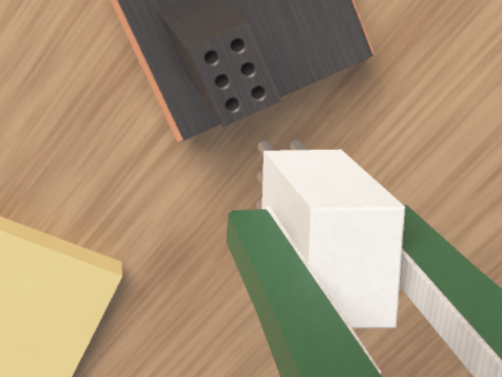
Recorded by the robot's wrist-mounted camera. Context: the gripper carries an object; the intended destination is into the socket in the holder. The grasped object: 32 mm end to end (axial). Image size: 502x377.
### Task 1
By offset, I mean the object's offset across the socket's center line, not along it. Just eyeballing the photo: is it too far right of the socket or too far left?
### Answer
It's too far right.
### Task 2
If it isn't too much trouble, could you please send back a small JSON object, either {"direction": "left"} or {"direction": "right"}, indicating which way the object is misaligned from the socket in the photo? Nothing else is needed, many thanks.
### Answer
{"direction": "right"}
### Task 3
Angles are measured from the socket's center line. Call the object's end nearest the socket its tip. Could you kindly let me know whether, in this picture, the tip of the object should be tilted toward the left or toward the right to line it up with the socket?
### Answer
The tip should be tilted toward the left.
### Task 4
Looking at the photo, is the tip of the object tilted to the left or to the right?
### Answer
To the right.
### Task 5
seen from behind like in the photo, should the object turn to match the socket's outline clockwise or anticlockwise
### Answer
anticlockwise
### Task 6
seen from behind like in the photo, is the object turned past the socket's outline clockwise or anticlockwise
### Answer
clockwise
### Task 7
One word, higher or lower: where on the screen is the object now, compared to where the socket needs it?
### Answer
lower
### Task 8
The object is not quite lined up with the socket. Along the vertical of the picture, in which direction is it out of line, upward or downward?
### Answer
Downward
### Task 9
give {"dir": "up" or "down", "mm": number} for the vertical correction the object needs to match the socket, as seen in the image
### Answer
{"dir": "up", "mm": 10.9}
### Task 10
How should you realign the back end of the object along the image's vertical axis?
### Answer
Tilt it down
